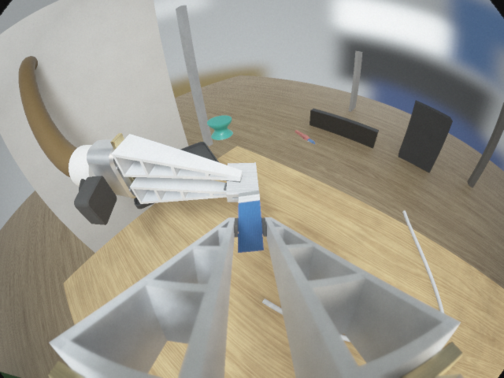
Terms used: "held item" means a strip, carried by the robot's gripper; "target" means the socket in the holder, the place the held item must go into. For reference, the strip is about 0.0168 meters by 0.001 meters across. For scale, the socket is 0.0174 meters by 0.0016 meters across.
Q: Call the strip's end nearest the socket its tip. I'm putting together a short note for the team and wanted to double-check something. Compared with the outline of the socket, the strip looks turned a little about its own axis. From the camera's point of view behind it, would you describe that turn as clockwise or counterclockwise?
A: Counterclockwise

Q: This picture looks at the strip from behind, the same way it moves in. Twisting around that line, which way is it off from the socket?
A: Counterclockwise.

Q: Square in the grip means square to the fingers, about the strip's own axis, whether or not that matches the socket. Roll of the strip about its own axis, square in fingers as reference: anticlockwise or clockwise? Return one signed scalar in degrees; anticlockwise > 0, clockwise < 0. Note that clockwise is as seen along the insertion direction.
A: 11

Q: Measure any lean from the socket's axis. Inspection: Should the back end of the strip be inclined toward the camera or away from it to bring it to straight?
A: The back end should be inclined 3° away from the camera.

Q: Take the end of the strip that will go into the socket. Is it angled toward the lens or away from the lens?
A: Away from the lens

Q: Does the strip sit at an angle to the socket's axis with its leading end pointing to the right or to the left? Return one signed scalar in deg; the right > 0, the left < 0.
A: 1

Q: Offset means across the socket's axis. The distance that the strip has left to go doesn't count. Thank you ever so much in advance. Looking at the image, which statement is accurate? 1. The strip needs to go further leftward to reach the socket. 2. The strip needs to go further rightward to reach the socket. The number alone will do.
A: 1

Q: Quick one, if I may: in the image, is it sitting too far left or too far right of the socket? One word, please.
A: right

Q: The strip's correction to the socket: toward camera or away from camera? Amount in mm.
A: Away from camera, 7.9 mm.

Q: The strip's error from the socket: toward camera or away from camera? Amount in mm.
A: Toward camera, 7.9 mm.
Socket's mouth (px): (242, 197)
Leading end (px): (248, 192)
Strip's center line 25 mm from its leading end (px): (249, 217)
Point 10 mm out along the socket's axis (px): (243, 207)
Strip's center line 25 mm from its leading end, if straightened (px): (250, 218)
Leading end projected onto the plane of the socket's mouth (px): (248, 191)
